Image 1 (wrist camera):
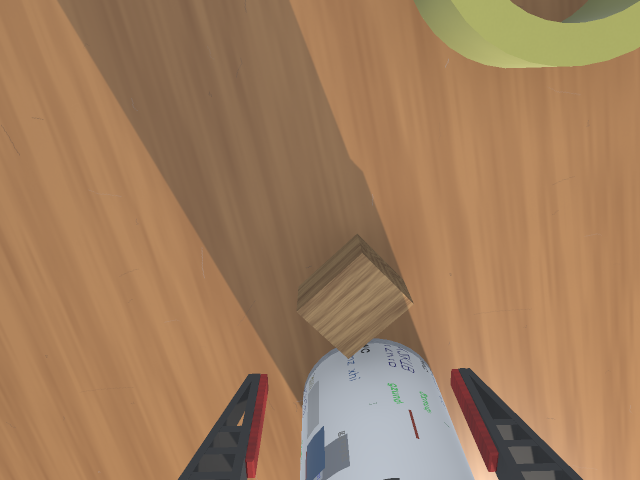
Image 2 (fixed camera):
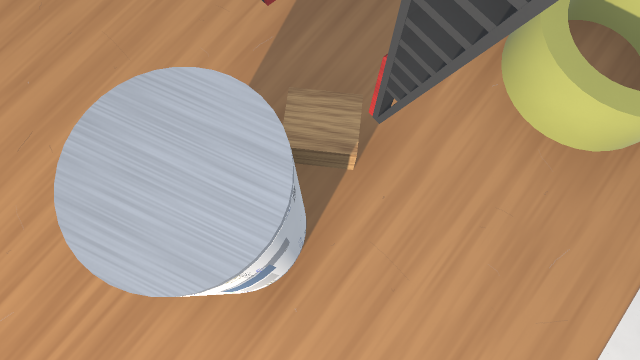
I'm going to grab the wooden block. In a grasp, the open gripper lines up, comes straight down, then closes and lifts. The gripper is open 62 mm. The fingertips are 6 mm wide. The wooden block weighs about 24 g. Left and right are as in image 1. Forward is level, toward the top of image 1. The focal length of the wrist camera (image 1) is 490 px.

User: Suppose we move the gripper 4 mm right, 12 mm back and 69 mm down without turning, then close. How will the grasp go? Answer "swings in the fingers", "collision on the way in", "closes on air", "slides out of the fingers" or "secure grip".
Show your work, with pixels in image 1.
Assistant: Open fingertips: [290, 316] and [419, 313]
Their height above the table: 17 mm
Way in: clear.
The fingers overlap it by 11 mm from their tips.
They meet a corner or a slope.
That's too steep for friction to hold.
Answer: slides out of the fingers

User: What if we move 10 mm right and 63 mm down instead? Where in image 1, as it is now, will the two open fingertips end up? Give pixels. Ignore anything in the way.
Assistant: [302, 300] and [436, 296]

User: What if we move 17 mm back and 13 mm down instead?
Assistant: [272, 399] and [437, 395]

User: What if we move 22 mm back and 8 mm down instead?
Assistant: [272, 417] and [439, 413]
